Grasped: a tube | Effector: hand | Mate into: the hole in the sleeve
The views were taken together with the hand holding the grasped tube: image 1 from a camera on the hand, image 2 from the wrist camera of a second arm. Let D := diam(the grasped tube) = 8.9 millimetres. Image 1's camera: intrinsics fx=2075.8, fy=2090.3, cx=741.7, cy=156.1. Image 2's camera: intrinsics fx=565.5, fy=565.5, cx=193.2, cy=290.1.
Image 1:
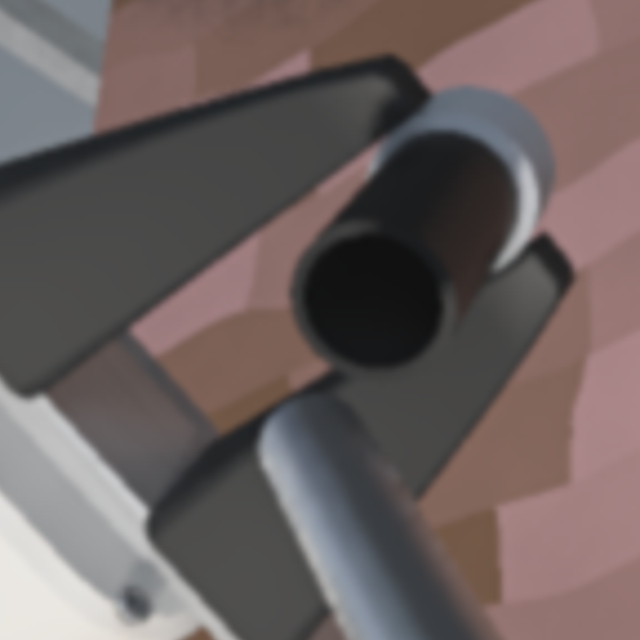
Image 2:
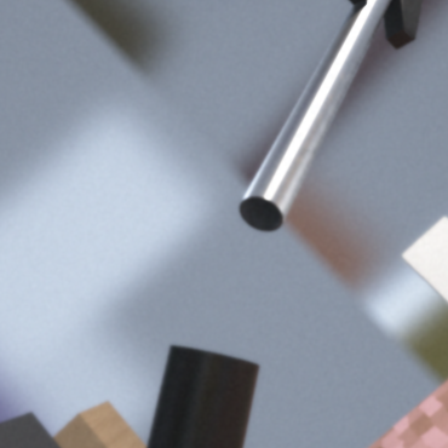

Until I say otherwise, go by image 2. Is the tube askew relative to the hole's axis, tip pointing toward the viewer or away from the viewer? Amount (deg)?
Toward, 26°
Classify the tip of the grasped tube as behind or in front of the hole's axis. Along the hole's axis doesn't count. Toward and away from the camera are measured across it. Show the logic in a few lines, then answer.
Image 2: tip at [260, 214], hole at [214, 355]
Image 1: tip at [313, 444], hole at [372, 302]
Let g be the gap along the axis, d the offset away from image 2's camera, and s the offset to the right in image 2
s ≈ 2.9 mm
In image 2 it looks 28.0 mm out along the axis: 1.0 g - 0.07 d = 28.0
In image 1 it looks 12.5 mm out along the axis: 0.45 g - 0.85 d + 0.27 s = 12.5
Solving: g = 28.1 mm, d = 1.1 mm
So: Behind
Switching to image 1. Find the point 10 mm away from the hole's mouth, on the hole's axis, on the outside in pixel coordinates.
[343, 341]
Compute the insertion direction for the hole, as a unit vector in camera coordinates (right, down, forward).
[0.10, -0.30, 0.95]
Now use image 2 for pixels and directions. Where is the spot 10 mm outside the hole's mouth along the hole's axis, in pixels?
[226, 302]
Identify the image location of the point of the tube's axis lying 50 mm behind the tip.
[332, 77]
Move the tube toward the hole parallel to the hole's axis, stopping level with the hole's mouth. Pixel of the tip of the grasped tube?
[230, 359]
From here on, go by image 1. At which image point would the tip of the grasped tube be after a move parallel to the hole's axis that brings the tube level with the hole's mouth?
[399, 320]
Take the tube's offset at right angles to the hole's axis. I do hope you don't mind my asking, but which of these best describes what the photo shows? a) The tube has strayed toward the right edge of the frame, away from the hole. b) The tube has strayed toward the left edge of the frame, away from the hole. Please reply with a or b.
a
